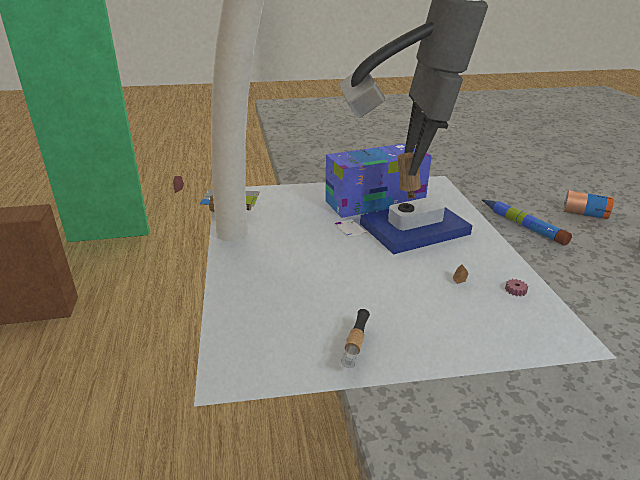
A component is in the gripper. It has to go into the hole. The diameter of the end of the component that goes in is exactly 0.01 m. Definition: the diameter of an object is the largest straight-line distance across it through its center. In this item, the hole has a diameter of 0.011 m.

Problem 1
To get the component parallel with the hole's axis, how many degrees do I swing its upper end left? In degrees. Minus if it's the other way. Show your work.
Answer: Lower end at (411, 197)
50 mm back along its center line: (408, 162)
If it were straight, that would be at (415, 163)
The difference has a component of 7.2 px left
At about 0.77 px/mm, that's 7.2 / 0.77 = 9.4 mm
Its upper end leans asin(9.4 / 50) = 11° that way, so its lower end points right
So: -11
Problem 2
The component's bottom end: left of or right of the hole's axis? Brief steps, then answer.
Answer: Lower end at (411, 197), hole at (406, 206)
Gap along the axis ≈ 12.5 mm
Pushed straight in, it lands at (410, 205)
Its miss has a component of 3.9 px right
Scale that way ≈ 0.73 px/mm
Offset = 3.9 / 0.73 = 5.3 mm
So: Right
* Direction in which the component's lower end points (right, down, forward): [0.16, 0.90, 0.41]
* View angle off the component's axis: 68 degrees
